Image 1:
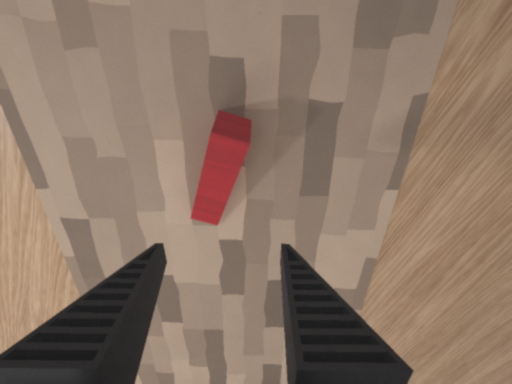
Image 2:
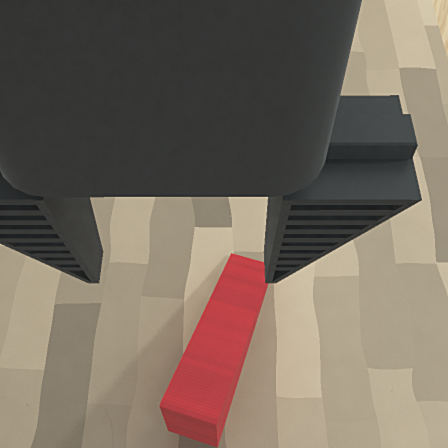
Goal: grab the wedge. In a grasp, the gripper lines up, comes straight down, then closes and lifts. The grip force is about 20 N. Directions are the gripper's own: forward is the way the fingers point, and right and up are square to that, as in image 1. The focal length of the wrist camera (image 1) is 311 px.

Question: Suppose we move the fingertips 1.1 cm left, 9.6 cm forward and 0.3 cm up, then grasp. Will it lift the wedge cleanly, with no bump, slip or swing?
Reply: Yes
